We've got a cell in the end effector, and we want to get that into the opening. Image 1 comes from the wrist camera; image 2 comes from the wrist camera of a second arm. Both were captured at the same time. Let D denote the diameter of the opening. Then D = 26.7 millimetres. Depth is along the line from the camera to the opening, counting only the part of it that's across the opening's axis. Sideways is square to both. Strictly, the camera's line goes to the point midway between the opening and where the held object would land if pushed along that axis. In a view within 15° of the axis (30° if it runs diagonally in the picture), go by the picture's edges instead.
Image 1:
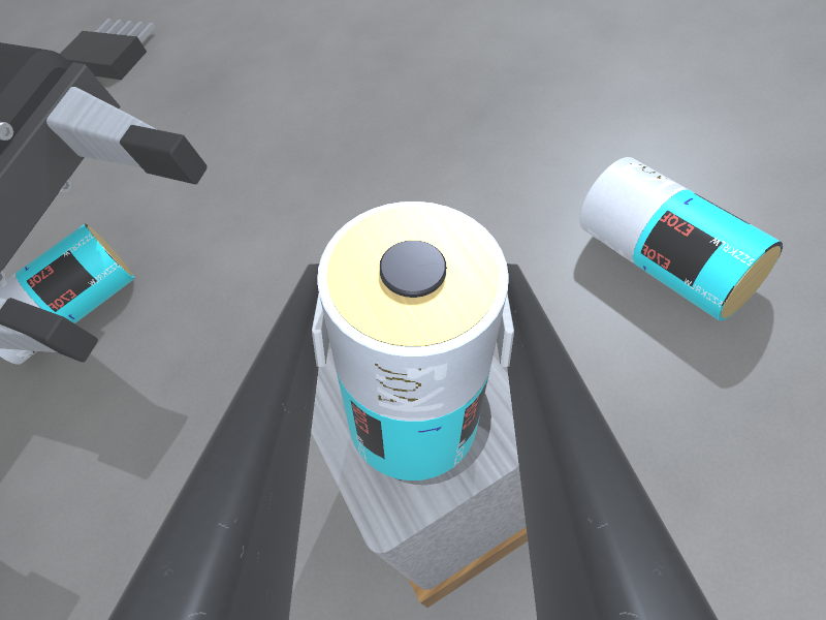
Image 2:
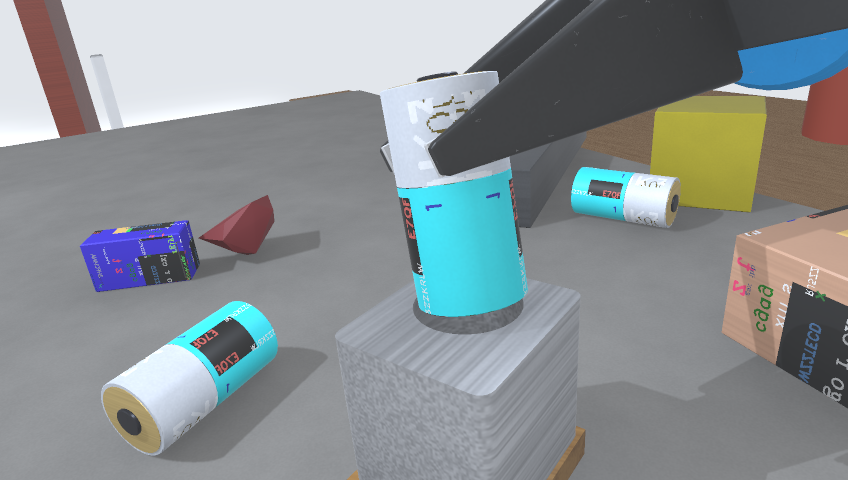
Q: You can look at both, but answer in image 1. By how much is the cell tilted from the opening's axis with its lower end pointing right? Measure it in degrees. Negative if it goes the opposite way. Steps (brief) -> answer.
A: Lower end at [413, 417]
50 mm back along its center line: [413, 270]
If it were straight, that would be at [333, 278]
The difference has a component of 72.9 px right
At about 7.33 px/mm, that's 72.9 / 7.33 = 9.9 mm
Its tail end leans asin(9.9 / 50) = 11° that way, so its lower end points left
Answer: -11
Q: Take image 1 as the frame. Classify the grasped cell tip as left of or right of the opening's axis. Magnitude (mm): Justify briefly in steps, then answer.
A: Lower end at [413, 417], opening at [426, 420]
Gap along the axis ≈ 2.7 mm
Pushed straight in, it lands at [415, 423]
Its miss has a component of 10.4 px left
Scale that way ≈ 4.88 px/mm
Offset = 10.4 / 4.88 = 2.1 mm
Answer: Left, 2.1 mm
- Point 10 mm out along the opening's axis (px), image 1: [415, 400]
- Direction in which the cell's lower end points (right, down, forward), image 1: [0.00, 0.54, 0.84]
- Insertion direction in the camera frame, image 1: [0.22, 0.52, 0.82]
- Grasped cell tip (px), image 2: [472, 297]
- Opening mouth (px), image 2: [467, 303]
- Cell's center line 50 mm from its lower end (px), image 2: [437, 81]
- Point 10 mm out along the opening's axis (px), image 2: [465, 266]
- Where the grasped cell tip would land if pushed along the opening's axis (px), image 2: [473, 307]
